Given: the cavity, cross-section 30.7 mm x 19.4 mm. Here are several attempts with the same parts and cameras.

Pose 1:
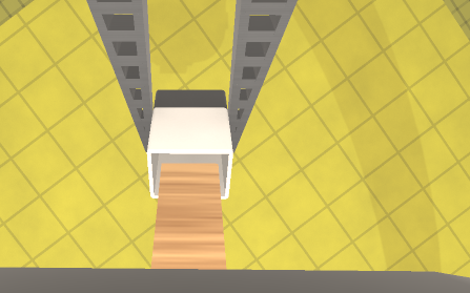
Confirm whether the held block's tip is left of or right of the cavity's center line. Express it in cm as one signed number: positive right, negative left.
0.00
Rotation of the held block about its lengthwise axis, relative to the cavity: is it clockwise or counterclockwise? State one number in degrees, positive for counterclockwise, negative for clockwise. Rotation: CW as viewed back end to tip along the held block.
0
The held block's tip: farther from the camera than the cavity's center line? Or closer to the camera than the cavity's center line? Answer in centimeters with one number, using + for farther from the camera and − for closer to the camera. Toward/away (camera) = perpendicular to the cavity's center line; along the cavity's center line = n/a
0.00
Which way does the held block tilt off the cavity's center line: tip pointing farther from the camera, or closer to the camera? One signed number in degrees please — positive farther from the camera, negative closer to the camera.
0
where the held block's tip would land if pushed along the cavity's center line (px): (189, 176)
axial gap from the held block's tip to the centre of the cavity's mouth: 0.02 cm

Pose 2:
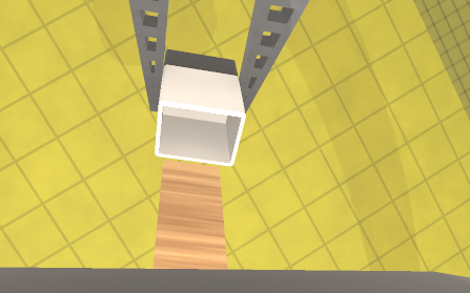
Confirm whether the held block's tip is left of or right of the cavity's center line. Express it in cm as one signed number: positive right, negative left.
-0.37
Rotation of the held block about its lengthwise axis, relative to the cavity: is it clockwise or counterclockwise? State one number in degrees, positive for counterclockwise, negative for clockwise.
0
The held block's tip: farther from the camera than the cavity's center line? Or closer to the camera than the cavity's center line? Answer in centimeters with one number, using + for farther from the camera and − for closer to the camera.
1.21
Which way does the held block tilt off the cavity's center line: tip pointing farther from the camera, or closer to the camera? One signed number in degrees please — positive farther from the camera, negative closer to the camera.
0
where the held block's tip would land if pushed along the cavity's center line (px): (189, 164)
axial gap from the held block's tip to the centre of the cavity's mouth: 0.94 cm

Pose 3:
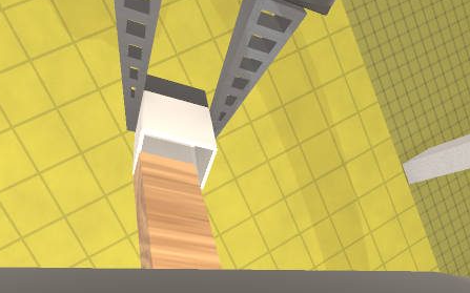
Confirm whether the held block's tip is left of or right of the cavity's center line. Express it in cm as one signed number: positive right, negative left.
-0.46
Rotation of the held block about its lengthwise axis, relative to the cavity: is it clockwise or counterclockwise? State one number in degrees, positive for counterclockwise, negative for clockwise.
-3
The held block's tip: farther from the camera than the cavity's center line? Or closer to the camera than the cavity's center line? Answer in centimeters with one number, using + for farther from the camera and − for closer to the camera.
-0.66
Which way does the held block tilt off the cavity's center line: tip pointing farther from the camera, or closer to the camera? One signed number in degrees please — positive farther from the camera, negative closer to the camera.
-1
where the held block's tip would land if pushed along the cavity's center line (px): (162, 148)
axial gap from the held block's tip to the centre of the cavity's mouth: 1.69 cm

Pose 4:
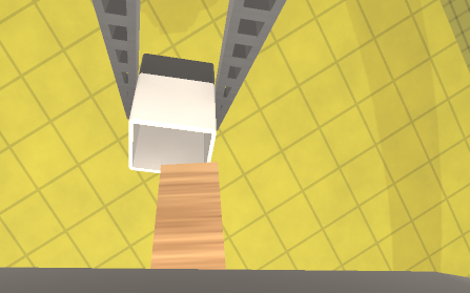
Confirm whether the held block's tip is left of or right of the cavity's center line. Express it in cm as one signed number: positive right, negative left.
0.85
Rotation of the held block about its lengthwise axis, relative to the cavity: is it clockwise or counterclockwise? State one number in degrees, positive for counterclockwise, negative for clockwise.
11
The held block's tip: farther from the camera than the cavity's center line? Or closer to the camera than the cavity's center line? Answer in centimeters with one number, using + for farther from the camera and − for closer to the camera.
0.67
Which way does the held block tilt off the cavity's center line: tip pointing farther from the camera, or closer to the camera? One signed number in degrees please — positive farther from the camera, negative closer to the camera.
5
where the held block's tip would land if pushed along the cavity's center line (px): (190, 167)
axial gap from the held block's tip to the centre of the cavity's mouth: 0.61 cm

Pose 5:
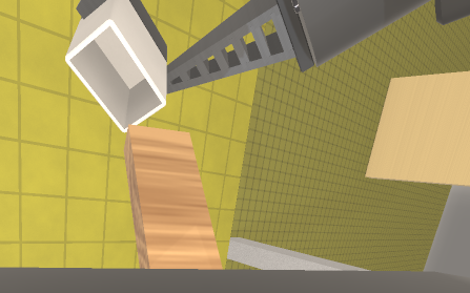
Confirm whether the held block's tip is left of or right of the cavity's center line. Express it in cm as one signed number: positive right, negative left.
1.65
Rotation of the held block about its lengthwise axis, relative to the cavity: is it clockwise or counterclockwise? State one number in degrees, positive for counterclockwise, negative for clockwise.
42
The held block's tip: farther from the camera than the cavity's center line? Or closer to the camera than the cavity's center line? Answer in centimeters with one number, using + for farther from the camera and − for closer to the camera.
0.88
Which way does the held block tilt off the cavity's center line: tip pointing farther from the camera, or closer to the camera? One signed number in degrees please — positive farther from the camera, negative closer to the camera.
-10
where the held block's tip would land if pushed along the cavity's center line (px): (157, 114)
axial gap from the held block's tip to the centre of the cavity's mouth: 2.05 cm
